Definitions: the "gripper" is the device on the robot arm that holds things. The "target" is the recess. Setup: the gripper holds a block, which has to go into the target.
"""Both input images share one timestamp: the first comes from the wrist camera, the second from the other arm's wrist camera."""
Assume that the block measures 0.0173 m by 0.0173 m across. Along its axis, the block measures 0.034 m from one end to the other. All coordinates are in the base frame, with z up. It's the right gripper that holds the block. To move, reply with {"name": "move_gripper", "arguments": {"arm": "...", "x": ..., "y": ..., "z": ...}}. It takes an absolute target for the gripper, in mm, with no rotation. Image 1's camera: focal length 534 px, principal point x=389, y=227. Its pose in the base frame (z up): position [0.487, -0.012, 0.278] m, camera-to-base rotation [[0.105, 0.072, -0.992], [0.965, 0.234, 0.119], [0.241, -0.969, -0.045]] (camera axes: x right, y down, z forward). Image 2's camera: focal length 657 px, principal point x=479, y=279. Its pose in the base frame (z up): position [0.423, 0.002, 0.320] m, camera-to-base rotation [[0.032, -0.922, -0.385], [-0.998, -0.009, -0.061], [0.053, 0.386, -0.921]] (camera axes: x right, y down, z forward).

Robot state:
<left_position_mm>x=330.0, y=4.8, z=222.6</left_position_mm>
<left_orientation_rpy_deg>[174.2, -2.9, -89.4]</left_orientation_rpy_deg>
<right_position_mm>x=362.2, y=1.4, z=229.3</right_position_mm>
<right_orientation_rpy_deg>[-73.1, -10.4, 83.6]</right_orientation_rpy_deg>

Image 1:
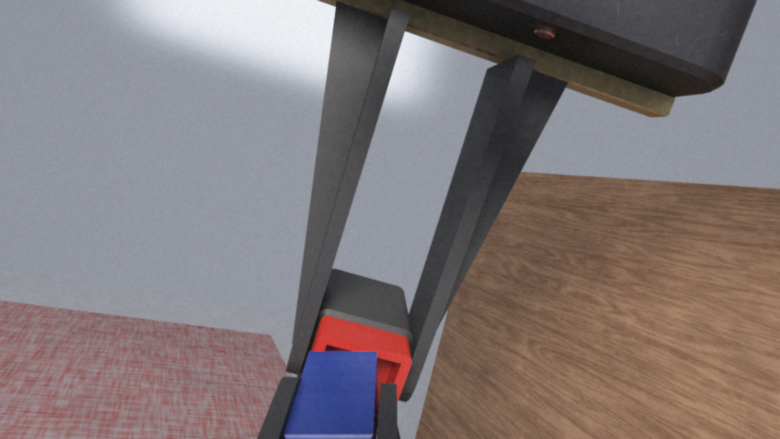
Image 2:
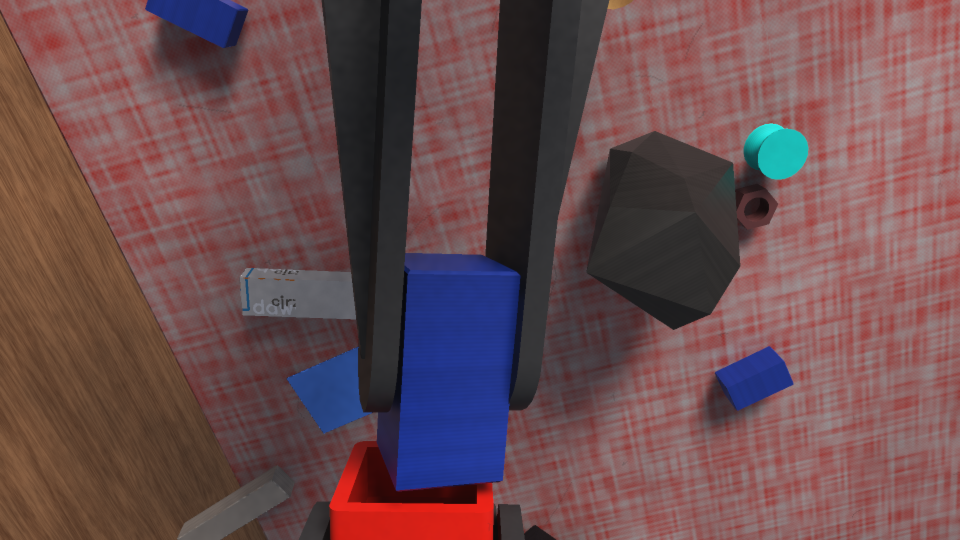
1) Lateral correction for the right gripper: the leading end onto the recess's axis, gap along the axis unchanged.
{"name": "move_gripper", "arguments": {"arm": "right", "x": 361.4, "y": 4.7, "z": 225.7}}

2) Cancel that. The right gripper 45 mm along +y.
{"name": "move_gripper", "arguments": {"arm": "right", "x": 362.2, "y": 46.4, "z": 229.3}}
